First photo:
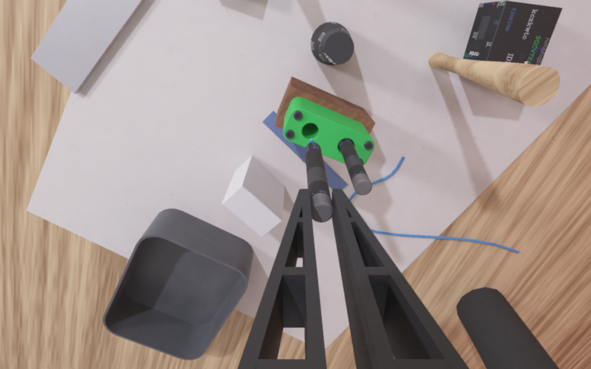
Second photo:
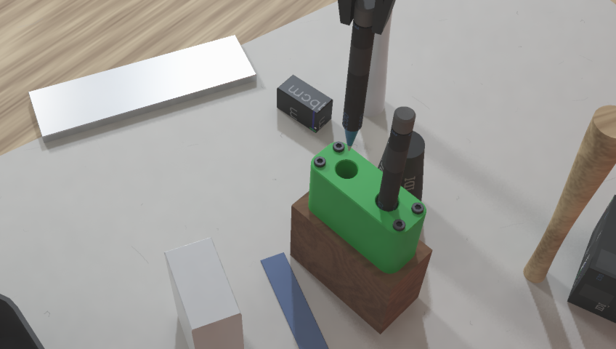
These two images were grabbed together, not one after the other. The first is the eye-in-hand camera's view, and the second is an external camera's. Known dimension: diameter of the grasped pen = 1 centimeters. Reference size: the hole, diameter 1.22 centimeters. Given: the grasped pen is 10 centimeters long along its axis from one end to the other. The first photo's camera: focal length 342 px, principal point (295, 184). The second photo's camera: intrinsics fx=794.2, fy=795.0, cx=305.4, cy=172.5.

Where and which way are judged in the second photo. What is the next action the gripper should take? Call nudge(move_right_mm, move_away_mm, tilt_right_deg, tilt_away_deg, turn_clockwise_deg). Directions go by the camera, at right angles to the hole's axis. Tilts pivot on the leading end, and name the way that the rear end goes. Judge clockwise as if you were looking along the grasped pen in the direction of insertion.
nudge(0.1, 0.4, 0, 0, 0)
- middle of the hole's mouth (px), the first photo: (310, 131)
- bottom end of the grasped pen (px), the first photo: (311, 139)
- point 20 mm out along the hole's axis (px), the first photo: (311, 140)
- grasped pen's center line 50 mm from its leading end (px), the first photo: (315, 167)
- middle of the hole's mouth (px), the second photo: (346, 169)
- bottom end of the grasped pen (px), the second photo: (348, 150)
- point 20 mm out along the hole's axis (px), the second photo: (349, 146)
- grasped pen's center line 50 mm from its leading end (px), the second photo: (356, 84)
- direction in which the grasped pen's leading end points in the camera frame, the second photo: [-0.03, 0.59, 0.81]
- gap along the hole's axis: 17.0 mm
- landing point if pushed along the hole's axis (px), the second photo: (346, 169)
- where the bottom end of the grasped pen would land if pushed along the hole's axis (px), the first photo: (310, 132)
